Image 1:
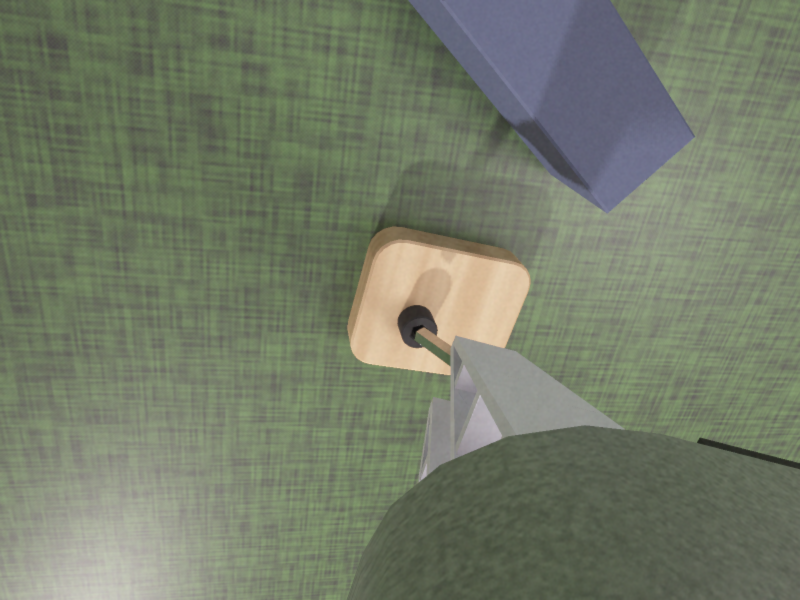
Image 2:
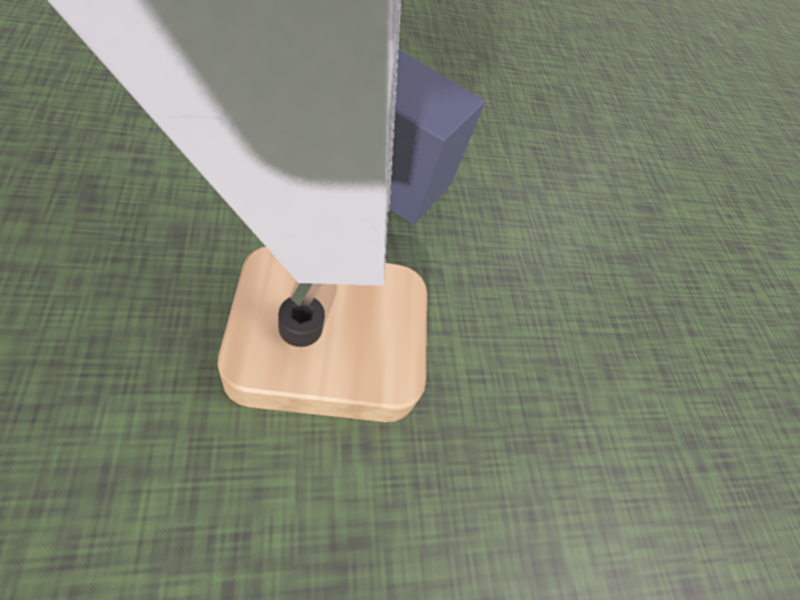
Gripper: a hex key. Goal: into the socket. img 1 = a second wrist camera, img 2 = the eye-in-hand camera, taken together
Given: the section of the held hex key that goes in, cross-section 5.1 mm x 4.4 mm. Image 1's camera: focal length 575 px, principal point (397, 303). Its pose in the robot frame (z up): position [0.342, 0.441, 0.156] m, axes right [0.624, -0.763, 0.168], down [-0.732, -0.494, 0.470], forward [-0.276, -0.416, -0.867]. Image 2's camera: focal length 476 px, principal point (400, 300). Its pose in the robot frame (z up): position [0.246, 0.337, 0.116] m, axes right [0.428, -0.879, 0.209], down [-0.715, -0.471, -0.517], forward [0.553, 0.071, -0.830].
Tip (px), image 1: (421, 335)
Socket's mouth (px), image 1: (419, 333)
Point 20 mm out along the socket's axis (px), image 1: (435, 373)
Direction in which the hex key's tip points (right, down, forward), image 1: [-0.49, -0.33, 0.81]
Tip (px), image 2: (300, 298)
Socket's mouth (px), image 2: (301, 312)
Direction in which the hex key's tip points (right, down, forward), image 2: [-0.50, 0.60, 0.63]
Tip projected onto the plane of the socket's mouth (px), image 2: (299, 307)
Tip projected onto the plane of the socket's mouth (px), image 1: (418, 328)
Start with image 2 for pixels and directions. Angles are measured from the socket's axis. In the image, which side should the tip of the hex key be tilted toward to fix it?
Right
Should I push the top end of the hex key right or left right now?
Left
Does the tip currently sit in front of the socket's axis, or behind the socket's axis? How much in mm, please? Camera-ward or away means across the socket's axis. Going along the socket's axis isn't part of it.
Behind, 1.5 mm
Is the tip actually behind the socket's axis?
Yes
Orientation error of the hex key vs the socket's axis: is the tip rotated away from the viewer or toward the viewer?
Toward
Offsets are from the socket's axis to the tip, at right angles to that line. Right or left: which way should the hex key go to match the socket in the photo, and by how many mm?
Right, 0.7 mm
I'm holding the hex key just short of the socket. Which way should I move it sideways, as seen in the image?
Right.
